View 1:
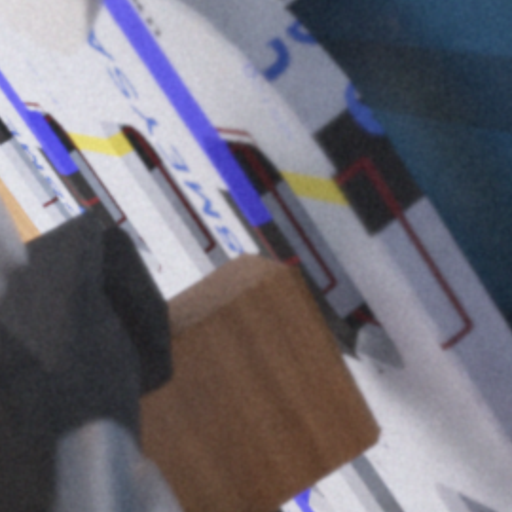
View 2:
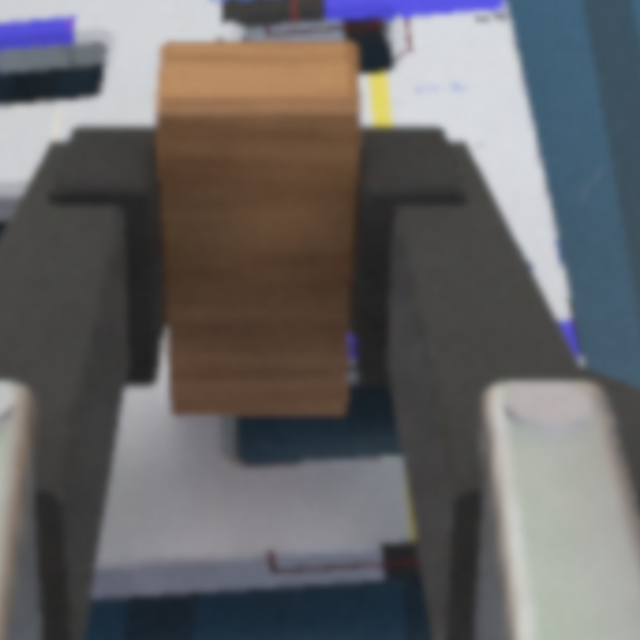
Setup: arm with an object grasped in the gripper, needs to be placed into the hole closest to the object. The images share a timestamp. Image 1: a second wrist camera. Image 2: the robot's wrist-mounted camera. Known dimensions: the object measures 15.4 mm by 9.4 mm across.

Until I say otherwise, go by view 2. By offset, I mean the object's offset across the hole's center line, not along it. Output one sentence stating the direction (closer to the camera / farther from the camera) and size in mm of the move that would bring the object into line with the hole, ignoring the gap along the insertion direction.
Move it 1.0 mm closer to the camera.

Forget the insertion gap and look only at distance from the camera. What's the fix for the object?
Move it toward the camera.

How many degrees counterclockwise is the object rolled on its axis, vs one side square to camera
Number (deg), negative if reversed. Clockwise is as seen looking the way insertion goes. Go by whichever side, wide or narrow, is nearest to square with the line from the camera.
0

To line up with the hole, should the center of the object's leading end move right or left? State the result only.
right

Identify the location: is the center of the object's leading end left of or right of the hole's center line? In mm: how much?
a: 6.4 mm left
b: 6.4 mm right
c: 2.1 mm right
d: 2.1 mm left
a

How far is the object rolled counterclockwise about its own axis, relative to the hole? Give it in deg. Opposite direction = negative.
0

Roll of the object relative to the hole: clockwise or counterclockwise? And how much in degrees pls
0°

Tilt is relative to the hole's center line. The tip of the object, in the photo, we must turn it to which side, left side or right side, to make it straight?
right

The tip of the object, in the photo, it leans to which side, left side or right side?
left

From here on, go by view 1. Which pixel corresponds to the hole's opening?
(301, 251)

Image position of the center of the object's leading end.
(320, 340)

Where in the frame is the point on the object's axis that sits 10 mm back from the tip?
(207, 412)

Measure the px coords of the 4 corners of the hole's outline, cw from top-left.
(207, 147), (265, 156), (400, 360), (333, 334)

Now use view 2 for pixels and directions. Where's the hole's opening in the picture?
(332, 400)

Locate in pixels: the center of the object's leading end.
(258, 383)

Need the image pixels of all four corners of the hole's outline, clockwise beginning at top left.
(234, 359), (427, 345), (438, 444), (232, 459)

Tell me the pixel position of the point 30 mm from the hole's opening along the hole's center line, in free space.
(303, 140)

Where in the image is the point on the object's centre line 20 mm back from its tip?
(258, 210)

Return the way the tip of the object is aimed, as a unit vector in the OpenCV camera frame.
[0.00, 0.77, 0.64]

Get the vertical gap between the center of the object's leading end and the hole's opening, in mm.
2.5

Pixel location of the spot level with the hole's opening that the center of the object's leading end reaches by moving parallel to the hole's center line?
(261, 401)

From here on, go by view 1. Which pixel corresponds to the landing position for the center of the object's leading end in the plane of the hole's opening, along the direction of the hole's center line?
(345, 319)

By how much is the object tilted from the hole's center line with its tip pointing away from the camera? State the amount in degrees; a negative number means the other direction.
1
